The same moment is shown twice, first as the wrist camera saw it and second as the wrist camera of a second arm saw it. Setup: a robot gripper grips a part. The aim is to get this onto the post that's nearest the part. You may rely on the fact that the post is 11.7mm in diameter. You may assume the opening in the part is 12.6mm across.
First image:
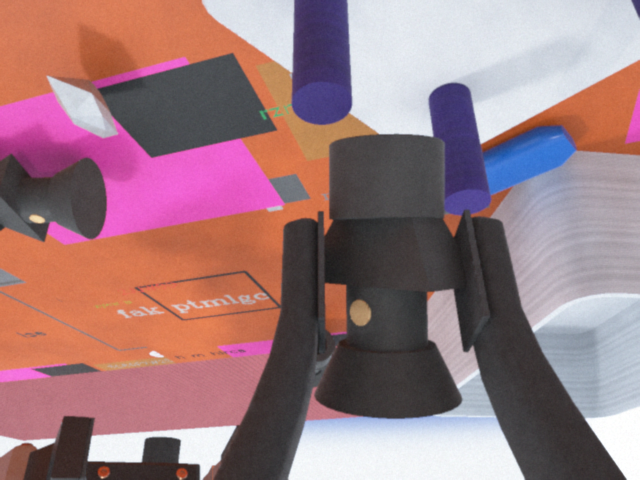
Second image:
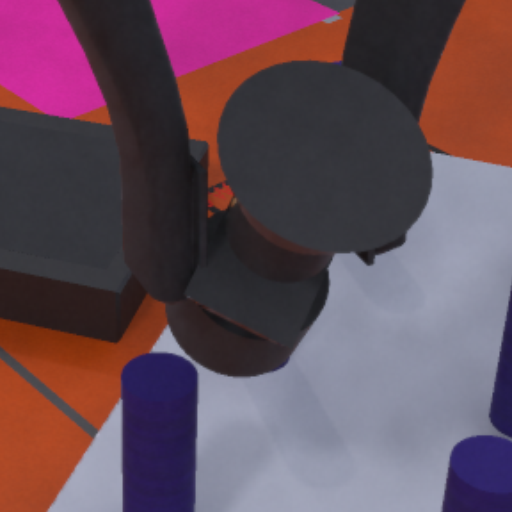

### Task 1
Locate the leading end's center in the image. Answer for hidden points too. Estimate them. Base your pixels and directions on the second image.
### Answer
[233, 312]
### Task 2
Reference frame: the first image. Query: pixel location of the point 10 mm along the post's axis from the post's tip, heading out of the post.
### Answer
[322, 145]
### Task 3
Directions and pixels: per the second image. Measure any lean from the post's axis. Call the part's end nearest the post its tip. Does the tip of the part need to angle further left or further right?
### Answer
Further right
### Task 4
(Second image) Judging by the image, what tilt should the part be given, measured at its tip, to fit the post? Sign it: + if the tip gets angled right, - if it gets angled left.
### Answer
12°
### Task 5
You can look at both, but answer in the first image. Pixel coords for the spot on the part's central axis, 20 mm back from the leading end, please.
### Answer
[386, 252]
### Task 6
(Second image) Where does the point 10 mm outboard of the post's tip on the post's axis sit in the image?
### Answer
[160, 323]
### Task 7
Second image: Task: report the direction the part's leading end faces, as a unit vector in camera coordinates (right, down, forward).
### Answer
[-0.17, 0.47, 0.87]
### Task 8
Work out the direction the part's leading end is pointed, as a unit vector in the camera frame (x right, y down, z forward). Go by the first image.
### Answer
[-0.01, -1.00, -0.01]
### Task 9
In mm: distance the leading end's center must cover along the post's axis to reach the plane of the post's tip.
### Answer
9.2 mm
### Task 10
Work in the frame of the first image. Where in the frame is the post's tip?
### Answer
[322, 104]
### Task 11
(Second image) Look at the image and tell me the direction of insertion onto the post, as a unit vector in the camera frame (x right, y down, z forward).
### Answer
[0.01, 0.83, 0.55]
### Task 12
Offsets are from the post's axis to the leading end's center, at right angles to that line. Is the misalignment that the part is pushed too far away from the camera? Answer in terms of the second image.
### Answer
Yes
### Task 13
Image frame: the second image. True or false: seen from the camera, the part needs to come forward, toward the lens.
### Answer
True
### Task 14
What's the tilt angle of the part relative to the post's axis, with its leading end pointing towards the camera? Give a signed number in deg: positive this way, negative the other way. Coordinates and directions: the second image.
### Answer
-28
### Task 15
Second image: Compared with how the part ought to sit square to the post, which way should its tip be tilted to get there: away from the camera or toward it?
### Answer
Toward it
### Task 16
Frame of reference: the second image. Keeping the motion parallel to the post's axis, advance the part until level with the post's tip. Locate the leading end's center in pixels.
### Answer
[231, 360]
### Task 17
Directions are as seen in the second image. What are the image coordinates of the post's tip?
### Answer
[159, 376]
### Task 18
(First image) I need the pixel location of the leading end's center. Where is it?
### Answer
[385, 144]
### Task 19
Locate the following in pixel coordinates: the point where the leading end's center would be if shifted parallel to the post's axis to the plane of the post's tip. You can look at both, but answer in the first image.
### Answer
[382, 106]
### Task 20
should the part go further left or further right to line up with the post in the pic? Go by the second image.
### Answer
further left
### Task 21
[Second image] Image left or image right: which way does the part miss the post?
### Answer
Image right
